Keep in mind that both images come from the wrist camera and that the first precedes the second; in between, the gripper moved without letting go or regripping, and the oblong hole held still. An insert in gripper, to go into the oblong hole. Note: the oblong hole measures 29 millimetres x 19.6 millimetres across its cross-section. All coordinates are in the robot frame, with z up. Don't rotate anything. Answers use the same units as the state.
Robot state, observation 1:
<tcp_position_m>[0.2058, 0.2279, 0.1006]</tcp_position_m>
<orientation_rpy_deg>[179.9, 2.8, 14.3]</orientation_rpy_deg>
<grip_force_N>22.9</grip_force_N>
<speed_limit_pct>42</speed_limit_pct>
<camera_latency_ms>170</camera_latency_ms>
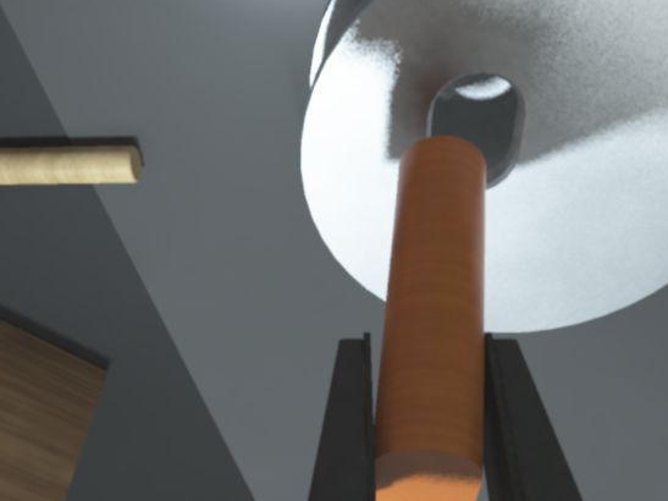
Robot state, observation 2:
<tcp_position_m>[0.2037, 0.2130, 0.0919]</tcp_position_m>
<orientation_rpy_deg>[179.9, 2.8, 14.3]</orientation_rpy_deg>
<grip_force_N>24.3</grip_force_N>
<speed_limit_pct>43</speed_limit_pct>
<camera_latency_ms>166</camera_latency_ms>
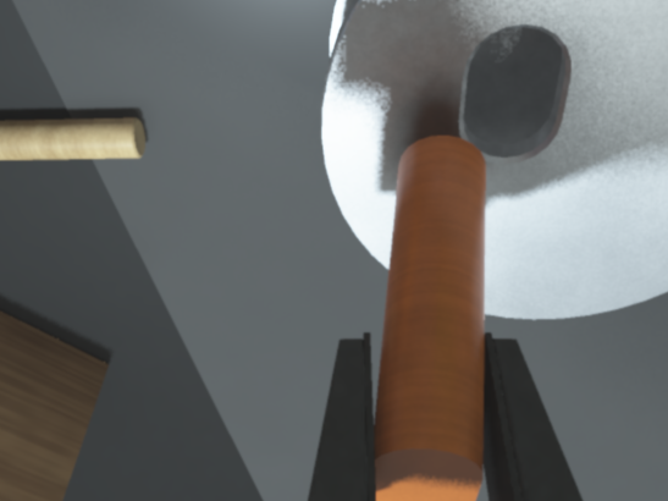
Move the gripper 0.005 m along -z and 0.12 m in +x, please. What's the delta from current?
[0.1200, 0.0000, -0.0050]
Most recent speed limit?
43%
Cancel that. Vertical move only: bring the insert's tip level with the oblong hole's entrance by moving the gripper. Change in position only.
[0.0000, 0.0000, -0.0084]
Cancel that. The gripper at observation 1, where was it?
[0.2058, 0.2279, 0.1006]
